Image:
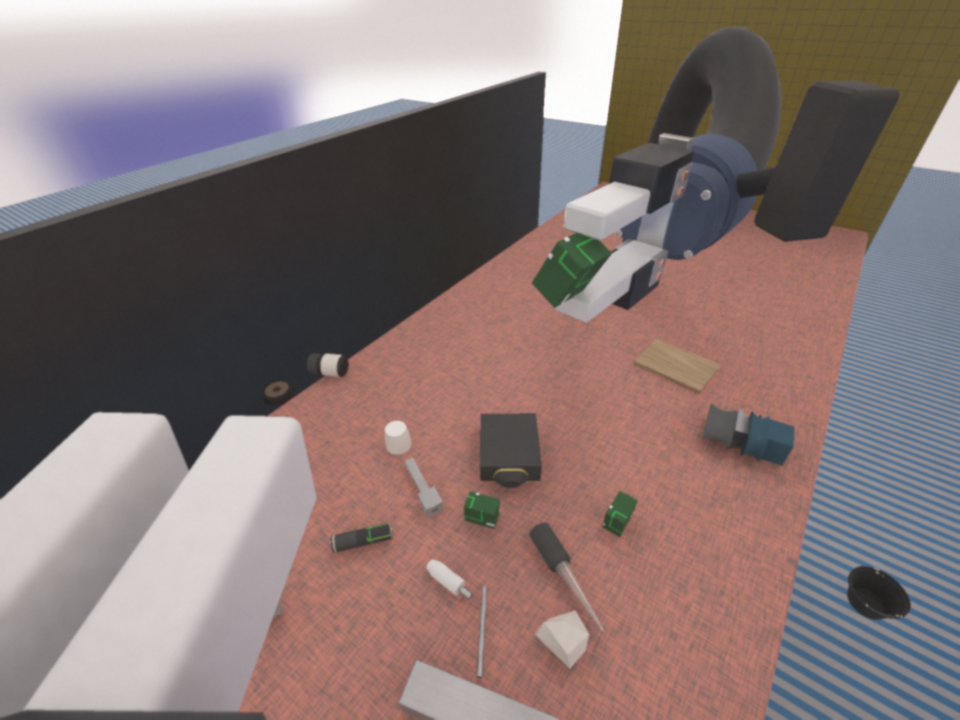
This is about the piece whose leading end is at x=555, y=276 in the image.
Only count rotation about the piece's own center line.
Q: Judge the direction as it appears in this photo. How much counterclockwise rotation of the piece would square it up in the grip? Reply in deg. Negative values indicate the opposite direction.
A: 26.4
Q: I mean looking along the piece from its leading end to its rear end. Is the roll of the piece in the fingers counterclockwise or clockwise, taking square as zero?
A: Clockwise
